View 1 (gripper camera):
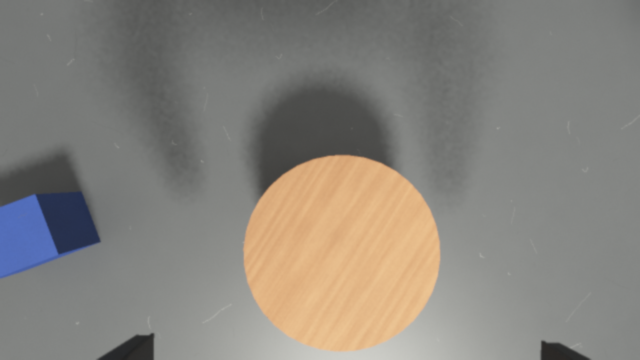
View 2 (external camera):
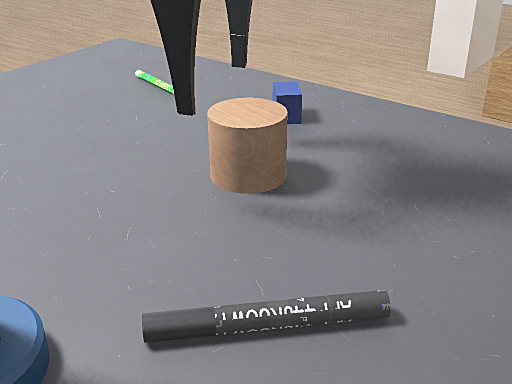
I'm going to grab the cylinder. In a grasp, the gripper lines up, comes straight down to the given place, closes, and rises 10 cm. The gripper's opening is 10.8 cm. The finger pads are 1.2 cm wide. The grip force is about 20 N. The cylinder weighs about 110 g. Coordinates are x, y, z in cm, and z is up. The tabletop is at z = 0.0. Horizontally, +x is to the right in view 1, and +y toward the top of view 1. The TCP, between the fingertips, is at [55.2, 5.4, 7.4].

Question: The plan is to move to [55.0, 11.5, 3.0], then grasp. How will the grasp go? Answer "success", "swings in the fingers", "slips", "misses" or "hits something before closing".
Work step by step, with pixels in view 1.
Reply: Open fingertips: [195, 148] and [472, 154]
Their height above the table: 3.0 cm
Way in: clear.
The fingers overlap it by 2.6 cm from their tips.
They meet a corner or a slope.
That's too steep for friction to hold.
Answer: slips

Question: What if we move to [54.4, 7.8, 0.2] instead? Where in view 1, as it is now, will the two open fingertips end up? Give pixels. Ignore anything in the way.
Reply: [201, 232] and [436, 237]

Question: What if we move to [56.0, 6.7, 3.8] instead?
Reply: [215, 277] and [506, 282]

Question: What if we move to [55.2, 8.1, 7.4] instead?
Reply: [153, 258] and [540, 266]

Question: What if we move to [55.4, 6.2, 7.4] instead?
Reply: [163, 326] and [548, 334]

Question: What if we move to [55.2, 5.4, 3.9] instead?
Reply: [193, 312] and [486, 317]
